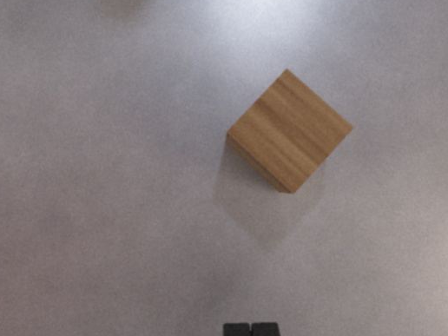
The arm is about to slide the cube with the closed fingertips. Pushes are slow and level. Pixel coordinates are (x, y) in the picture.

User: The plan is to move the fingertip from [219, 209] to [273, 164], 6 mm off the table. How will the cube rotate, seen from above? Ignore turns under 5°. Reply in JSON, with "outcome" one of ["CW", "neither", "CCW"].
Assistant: {"outcome": "CCW"}
